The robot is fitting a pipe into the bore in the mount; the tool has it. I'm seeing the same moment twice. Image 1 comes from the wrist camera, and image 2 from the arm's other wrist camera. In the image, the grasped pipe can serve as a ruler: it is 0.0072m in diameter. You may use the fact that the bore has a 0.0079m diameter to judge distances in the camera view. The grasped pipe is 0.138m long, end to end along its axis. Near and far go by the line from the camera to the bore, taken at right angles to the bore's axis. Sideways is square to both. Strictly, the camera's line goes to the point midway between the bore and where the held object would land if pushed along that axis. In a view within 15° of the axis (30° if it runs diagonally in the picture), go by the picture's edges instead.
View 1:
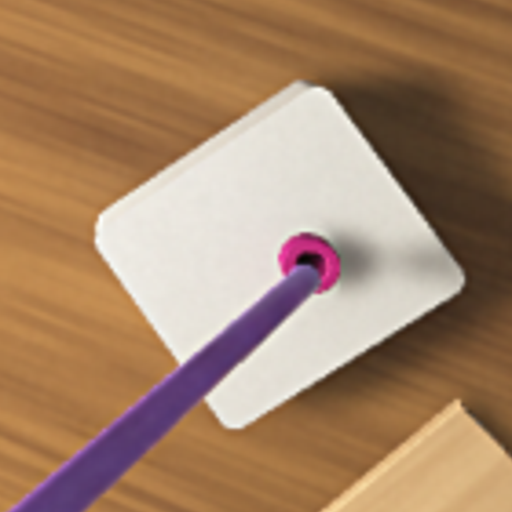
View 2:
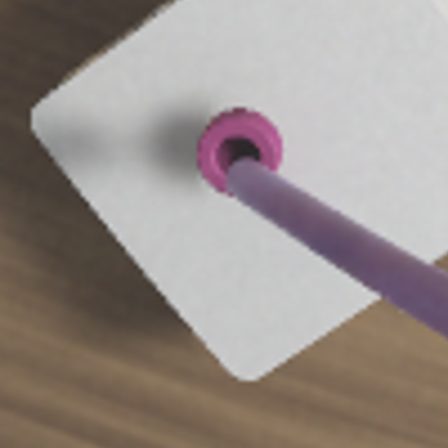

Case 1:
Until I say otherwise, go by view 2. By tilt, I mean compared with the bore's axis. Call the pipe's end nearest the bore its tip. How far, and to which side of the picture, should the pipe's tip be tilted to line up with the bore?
23° to the right
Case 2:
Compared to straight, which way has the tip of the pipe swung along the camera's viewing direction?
Away from the camera
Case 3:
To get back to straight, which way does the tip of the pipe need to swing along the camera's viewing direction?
Toward the camera
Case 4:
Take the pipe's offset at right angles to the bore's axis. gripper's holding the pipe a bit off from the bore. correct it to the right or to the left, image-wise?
to the left
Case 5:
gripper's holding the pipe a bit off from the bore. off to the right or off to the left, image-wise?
to the right
